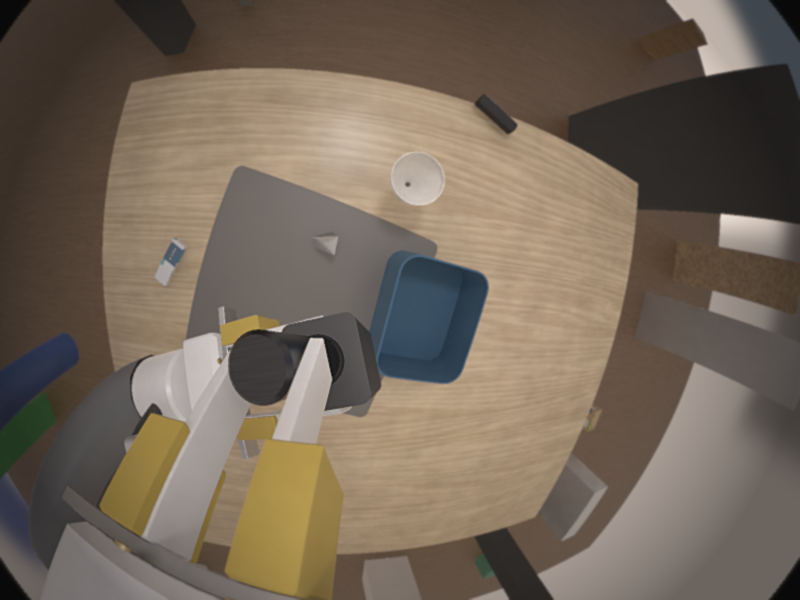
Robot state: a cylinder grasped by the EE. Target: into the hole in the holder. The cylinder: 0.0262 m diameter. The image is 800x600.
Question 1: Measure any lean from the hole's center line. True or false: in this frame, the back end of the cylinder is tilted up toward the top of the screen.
False
